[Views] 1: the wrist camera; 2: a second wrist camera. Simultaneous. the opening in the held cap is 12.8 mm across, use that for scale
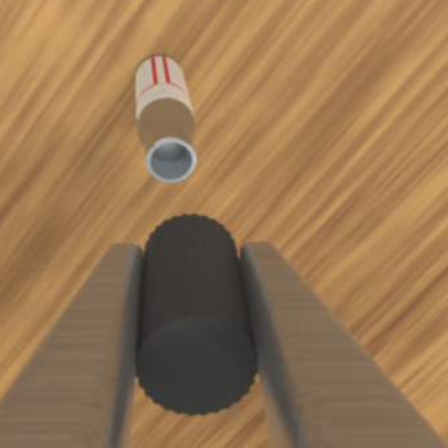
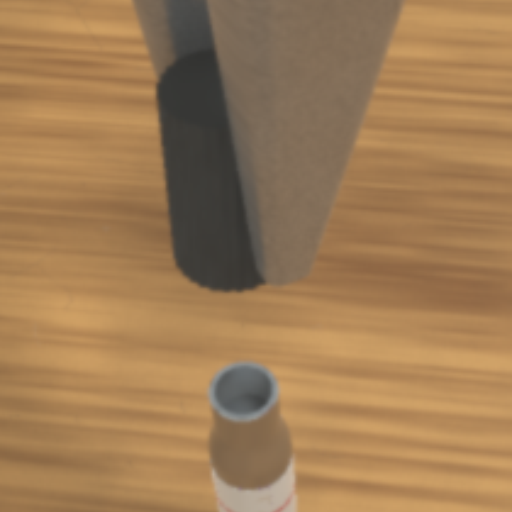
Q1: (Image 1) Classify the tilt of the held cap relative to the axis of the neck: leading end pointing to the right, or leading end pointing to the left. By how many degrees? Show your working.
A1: Leading end at (190, 255)
20 mm back along its center line: (194, 327)
If it were straight, that would be at (203, 335)
The difference has a component of 7.4 px to the left
At about 6.85 px/mm, that's 7.4 / 6.85 = 1.1 mm
Its tail end leans asin(1.1 / 20) = 3° that way, so its leading end points to the right
Answer: right, 3 degrees

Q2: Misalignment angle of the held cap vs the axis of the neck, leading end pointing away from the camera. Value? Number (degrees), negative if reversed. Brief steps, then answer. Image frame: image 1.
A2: Leading end at (190, 255)
20 mm back along its center line: (194, 327)
If it were straight, that would be at (203, 335)
The difference has a component of 8.6 px nearer to the camera
At about 5.29 px/mm, that's 8.6 / 5.29 = 1.6 mm
Its tail end leans asin(1.6 / 20) = 5° that way, so its leading end points further from the camera
Answer: 5

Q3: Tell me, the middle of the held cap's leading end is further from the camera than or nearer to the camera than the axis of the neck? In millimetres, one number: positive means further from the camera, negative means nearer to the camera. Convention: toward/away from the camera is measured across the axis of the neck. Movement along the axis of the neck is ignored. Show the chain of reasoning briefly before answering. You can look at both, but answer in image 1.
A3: Image 1: leading end at (190, 255), neck at (171, 161)
Image 2: leading end at (231, 250), neck at (243, 389)
Let g be the gap along the axis, d the offset away from image 1's camera, and s the offset to the right in image 1
s ≈ 1.0 mm
In image 1 it looks 16.9 mm out along the axis: 0.45 g + 0.89 d - 0.01 s = 16.9
In image 2 it looks 19.8 mm out along the axis: 0.54 g - 0.4 d - 0.74 s = 19.8
Solving: g = 37.9 mm, d = -0.2 mm
Answer: -0.2

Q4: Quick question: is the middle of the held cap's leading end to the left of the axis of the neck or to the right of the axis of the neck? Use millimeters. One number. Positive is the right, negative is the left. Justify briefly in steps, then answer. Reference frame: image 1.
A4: Leading end at (190, 255), neck at (171, 161)
Gap along the axis ≈ 37.6 mm
Pushed straight on, it lands at (175, 159)
Its miss has a component of 4.2 px to the right
Scale that way ≈ 4.29 px/mm
Offset = 4.2 / 4.29 = 1.0 mm
Answer: 1.0
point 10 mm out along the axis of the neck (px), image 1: (174, 181)
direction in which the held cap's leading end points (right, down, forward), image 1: [0.00, -0.34, 0.94]
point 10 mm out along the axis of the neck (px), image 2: (239, 356)
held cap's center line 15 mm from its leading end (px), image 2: (227, 169)
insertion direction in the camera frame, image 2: [0.04, 0.59, 0.81]
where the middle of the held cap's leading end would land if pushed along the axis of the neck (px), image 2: (248, 393)

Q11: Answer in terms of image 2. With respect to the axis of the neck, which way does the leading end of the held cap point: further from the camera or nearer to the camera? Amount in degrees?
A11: nearer, 5 degrees

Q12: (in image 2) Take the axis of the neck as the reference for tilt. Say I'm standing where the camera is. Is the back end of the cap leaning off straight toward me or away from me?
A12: Away
